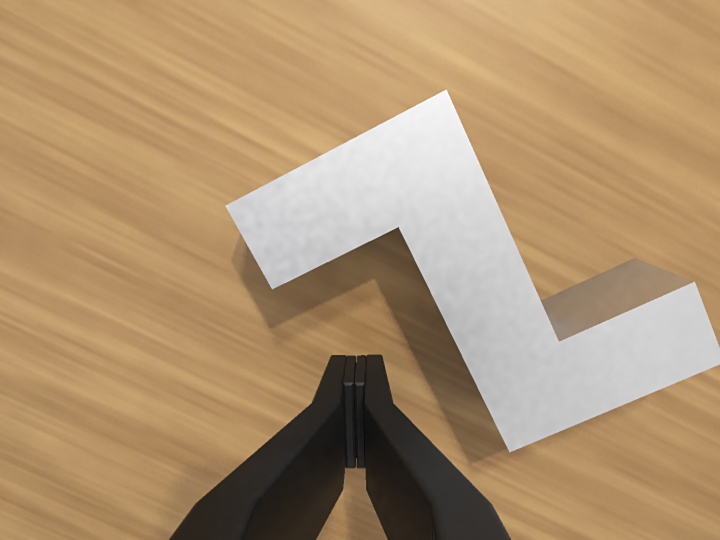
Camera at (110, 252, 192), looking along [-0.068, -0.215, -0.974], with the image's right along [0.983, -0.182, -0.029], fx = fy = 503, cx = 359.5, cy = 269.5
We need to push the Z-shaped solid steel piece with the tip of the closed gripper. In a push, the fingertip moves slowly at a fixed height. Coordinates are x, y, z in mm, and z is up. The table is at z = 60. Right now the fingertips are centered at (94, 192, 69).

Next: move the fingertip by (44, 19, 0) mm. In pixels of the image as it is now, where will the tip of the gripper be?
(512, 298)

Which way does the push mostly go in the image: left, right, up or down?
right

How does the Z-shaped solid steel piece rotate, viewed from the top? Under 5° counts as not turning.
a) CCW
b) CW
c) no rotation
a
